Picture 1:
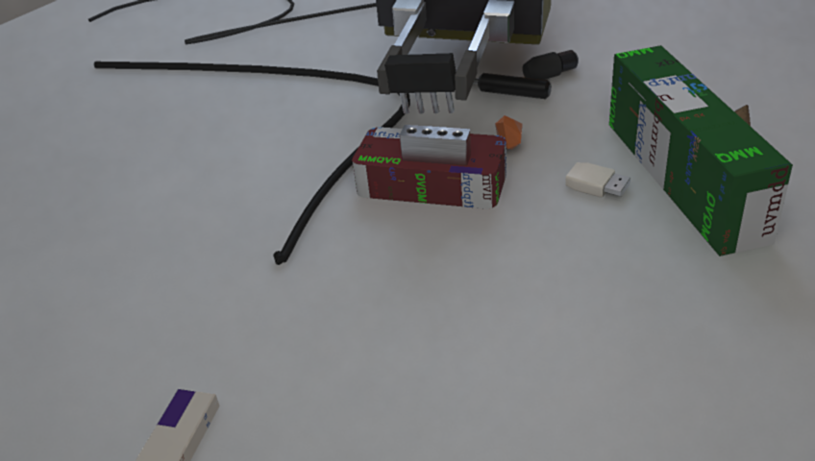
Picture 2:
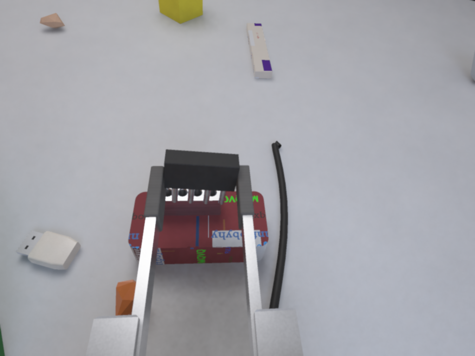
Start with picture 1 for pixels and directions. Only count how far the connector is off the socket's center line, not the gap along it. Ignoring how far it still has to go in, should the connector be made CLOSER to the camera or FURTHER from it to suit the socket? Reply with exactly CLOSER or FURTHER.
CLOSER
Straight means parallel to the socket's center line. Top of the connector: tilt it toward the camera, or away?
Away
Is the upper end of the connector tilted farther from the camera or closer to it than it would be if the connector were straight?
closer
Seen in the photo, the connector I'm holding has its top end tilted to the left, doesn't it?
Yes
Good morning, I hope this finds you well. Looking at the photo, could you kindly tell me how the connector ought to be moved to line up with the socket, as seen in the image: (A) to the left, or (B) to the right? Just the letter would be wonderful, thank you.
B
